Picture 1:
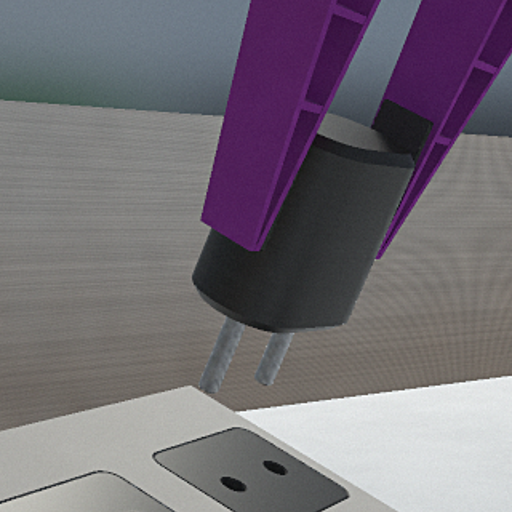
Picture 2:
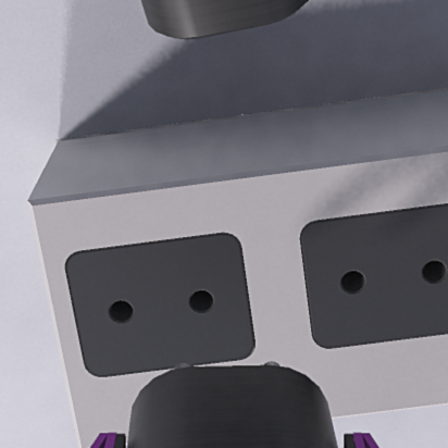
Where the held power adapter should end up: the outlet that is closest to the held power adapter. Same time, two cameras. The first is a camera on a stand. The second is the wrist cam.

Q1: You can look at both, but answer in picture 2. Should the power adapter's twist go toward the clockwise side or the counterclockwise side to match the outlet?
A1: counterclockwise
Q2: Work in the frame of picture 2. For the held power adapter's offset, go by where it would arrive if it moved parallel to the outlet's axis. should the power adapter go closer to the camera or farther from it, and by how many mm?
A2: closer to the camera, 4 mm
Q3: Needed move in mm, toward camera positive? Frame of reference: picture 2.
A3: 4 mm
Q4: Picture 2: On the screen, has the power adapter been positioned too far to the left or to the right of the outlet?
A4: It has been positioned too far to the right.
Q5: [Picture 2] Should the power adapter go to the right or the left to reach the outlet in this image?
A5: The left
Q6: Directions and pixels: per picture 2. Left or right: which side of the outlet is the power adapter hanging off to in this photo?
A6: right
